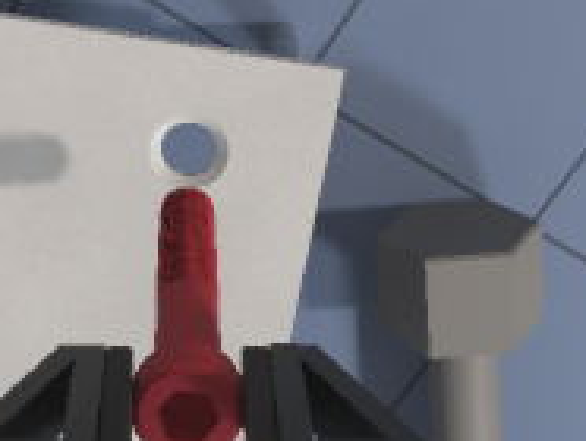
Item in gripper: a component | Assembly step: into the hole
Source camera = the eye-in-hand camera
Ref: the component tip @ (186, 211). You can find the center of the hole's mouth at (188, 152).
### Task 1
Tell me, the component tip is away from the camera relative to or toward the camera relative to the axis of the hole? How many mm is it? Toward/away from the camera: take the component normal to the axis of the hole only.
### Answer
0.0 mm
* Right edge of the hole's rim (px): (217, 153)
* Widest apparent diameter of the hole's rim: 58 px
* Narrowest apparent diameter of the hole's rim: 54 px
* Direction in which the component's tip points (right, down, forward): [0.01, -0.36, 0.93]
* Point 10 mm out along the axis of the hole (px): (187, 183)
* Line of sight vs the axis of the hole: 20°
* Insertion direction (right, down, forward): [0.02, -0.36, 0.93]
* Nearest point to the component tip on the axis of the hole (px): (186, 211)
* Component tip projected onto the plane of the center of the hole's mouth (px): (188, 152)
